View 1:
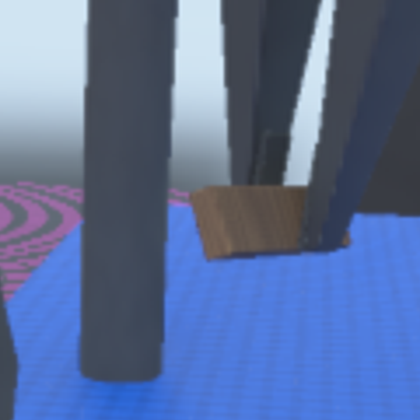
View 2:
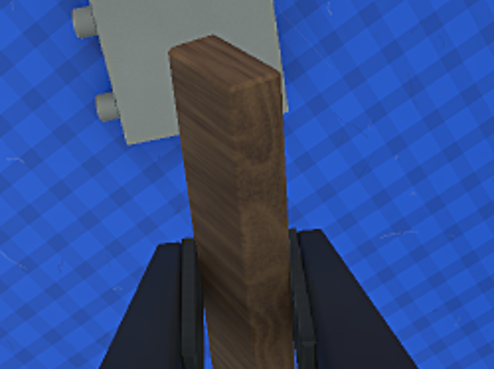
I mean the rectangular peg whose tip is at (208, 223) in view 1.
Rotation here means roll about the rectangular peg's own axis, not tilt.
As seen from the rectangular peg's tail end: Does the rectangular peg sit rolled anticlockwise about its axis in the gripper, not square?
No
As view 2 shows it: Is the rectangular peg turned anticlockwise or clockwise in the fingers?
Anticlockwise
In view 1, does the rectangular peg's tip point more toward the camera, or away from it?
Toward
